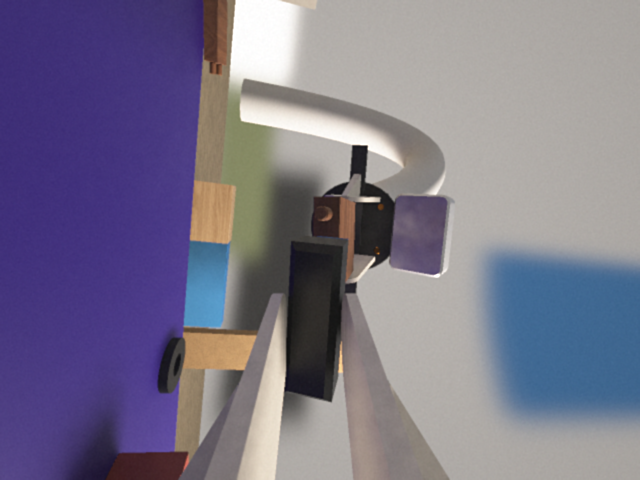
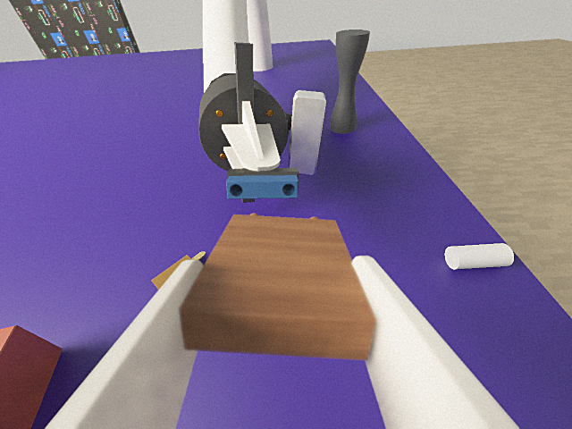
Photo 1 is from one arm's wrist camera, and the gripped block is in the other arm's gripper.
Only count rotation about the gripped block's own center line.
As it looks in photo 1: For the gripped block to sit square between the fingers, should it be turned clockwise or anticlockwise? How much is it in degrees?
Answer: clockwise, 3 degrees

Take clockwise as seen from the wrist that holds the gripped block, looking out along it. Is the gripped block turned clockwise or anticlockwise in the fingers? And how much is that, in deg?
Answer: clockwise, 3 degrees

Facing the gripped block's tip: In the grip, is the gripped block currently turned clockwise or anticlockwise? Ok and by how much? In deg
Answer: anticlockwise, 3 degrees
